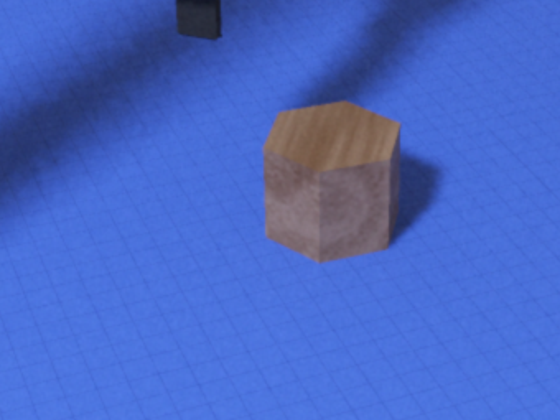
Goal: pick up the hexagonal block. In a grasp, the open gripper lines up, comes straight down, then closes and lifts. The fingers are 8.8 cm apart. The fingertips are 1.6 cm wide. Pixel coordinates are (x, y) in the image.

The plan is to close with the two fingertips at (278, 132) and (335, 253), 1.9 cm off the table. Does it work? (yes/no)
yes
